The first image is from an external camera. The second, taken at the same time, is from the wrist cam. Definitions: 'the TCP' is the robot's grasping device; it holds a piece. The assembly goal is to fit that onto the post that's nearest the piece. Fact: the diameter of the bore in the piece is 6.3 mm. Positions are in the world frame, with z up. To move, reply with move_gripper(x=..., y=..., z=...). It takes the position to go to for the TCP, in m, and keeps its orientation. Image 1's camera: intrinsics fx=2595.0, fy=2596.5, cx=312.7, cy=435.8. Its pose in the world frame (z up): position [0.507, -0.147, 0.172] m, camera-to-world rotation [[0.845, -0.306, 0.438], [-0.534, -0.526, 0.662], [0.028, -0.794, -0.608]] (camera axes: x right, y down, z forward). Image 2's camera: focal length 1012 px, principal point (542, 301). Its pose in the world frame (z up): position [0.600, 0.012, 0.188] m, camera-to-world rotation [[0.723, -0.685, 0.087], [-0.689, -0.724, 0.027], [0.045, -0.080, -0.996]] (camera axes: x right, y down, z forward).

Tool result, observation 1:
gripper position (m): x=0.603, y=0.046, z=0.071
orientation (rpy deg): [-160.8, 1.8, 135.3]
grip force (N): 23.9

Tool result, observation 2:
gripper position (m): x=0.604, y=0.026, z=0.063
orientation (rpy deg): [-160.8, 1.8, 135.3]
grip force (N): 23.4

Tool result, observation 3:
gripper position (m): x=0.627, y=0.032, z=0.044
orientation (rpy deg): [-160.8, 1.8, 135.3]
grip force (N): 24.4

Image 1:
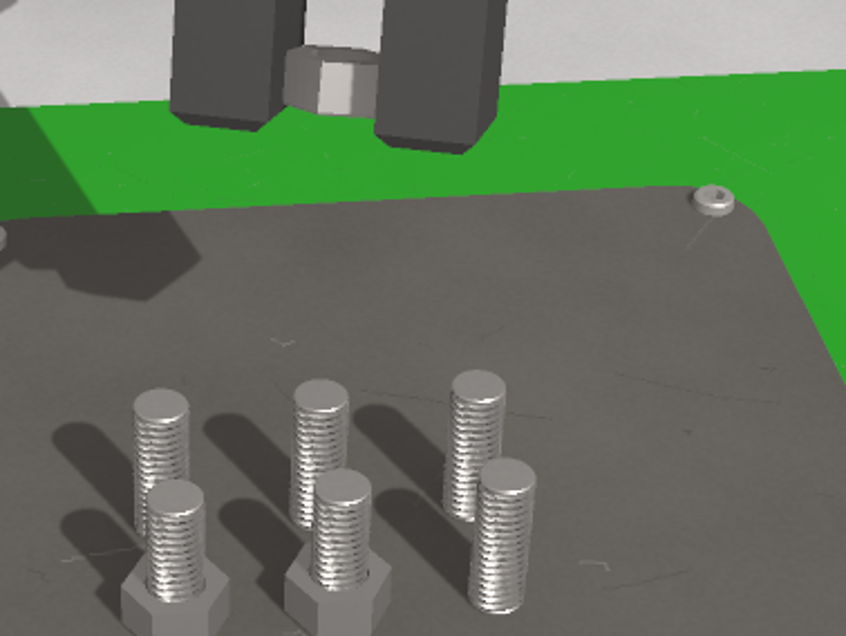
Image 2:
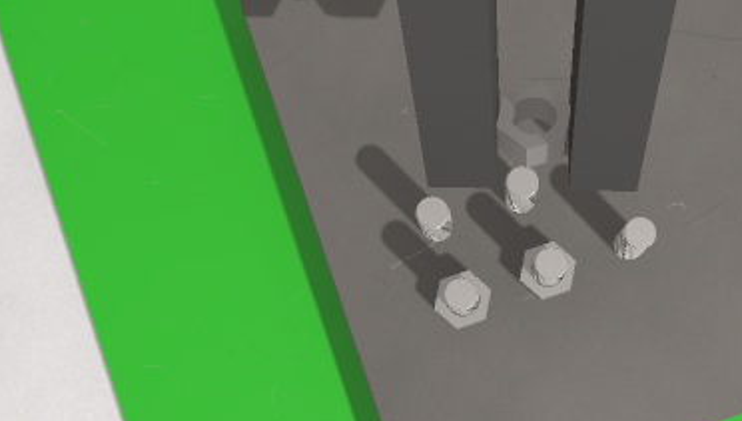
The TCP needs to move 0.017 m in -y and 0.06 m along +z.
move_gripper(x=0.627, y=0.015, z=0.104)
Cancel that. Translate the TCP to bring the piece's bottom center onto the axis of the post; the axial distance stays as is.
move_gripper(x=0.627, y=0.033, z=0.044)
